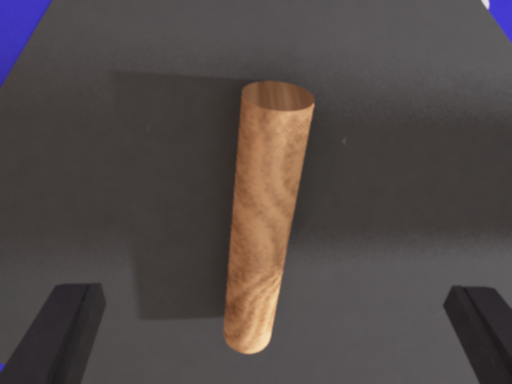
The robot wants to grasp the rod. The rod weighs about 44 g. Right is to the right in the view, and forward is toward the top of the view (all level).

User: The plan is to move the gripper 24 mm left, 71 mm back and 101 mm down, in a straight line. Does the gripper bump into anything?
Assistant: Yes

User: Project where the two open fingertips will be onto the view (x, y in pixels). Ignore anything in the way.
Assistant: (138, 231) and (290, 233)

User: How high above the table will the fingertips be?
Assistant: -11 mm
